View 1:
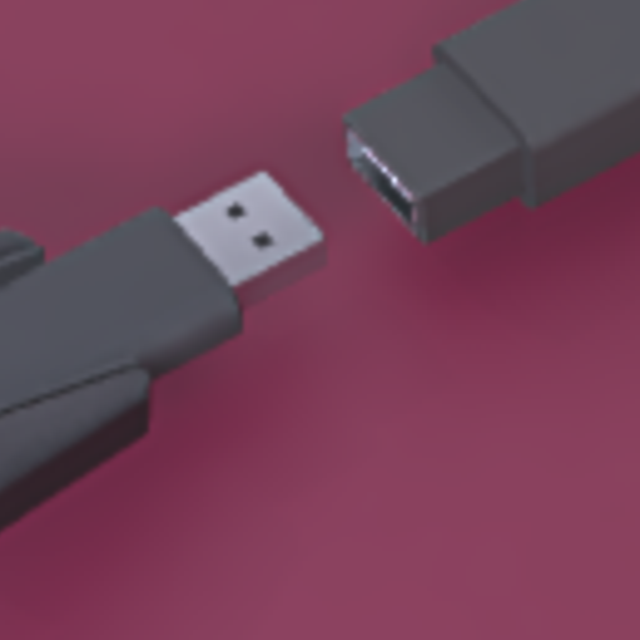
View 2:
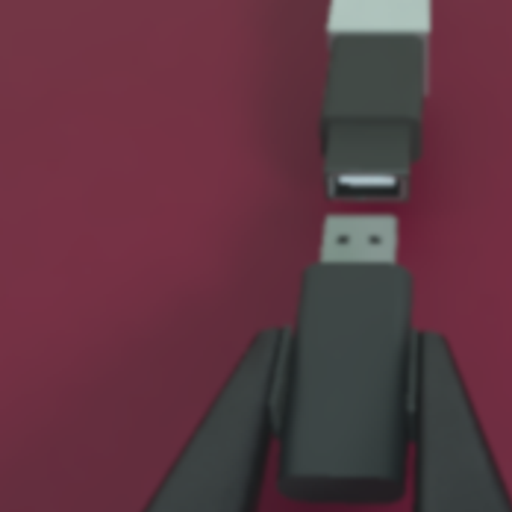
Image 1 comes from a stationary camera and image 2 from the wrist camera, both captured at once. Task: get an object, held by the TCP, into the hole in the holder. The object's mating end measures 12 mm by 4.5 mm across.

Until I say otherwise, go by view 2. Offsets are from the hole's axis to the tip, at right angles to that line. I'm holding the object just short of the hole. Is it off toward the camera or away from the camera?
It's off toward the camera.
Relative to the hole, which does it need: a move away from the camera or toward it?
away
